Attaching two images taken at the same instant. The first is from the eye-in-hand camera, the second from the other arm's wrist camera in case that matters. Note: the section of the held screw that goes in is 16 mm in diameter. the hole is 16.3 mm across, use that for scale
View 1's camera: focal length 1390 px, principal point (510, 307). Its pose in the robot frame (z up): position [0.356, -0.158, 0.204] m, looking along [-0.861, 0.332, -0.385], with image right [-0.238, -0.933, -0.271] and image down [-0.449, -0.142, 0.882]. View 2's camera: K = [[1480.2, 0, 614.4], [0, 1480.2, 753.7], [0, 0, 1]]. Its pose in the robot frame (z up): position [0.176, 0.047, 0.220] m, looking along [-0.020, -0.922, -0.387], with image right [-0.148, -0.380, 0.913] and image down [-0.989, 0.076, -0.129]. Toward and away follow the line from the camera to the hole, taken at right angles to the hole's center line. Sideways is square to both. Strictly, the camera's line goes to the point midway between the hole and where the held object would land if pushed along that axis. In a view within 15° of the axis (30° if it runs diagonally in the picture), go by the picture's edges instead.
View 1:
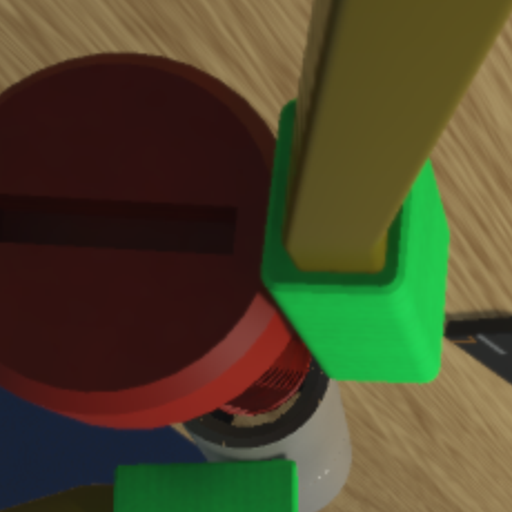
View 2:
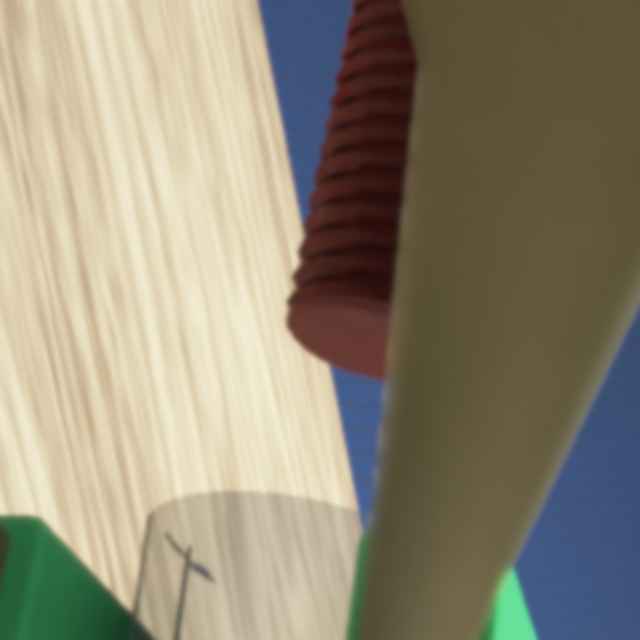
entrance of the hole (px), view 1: (246, 365)

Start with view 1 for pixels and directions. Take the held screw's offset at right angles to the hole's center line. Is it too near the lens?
Yes
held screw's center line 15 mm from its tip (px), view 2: (399, 197)
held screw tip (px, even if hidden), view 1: (249, 353)

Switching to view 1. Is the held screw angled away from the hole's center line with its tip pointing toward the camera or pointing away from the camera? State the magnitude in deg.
away, 4 degrees

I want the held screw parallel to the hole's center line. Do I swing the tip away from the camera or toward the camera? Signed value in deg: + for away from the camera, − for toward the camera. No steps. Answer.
-4
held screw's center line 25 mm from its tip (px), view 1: (206, 314)
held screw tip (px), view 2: (368, 346)
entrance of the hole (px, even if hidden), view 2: (286, 548)
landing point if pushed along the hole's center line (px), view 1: (267, 395)
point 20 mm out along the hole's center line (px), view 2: (311, 340)
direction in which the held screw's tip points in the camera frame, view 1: [0.00, 0.20, 0.98]
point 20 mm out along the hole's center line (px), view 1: (227, 323)
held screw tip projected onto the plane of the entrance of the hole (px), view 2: (344, 562)

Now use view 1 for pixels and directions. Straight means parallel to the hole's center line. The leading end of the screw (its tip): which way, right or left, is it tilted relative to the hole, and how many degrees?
Right, 6°

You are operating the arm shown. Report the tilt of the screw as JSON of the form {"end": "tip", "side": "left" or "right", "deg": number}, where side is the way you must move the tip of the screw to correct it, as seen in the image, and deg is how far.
{"end": "tip", "side": "left", "deg": 6}

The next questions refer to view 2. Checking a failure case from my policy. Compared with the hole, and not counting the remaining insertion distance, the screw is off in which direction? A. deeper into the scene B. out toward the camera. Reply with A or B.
A

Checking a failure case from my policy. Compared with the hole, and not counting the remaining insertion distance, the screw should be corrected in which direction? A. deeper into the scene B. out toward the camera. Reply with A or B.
B

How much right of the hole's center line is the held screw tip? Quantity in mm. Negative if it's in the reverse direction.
5.1

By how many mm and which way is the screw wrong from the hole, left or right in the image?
5.1 mm right
